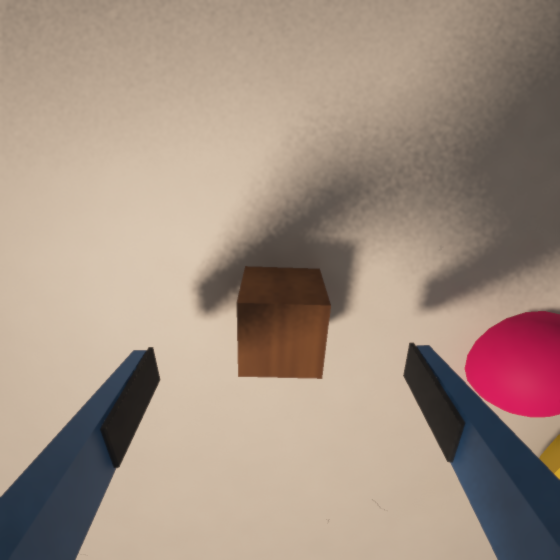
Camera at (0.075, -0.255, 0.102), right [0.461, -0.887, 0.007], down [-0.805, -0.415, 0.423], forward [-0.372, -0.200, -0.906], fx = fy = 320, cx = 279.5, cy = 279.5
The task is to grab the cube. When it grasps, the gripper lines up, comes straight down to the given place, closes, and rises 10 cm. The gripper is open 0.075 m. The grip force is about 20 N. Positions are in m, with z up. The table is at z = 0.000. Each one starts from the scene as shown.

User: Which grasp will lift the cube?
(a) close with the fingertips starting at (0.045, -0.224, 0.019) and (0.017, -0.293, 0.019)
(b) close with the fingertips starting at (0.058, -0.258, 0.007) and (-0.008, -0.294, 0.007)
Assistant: (b)

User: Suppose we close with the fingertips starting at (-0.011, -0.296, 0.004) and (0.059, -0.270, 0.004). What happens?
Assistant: It's held firmly, and lifts cleanly.

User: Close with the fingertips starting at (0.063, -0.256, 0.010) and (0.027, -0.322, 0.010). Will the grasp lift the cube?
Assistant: No.

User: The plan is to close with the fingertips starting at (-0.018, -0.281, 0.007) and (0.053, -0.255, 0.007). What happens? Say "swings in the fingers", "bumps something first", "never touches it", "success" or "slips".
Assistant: success

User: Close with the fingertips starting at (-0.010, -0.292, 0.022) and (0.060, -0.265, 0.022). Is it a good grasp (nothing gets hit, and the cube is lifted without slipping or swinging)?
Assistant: Yes.
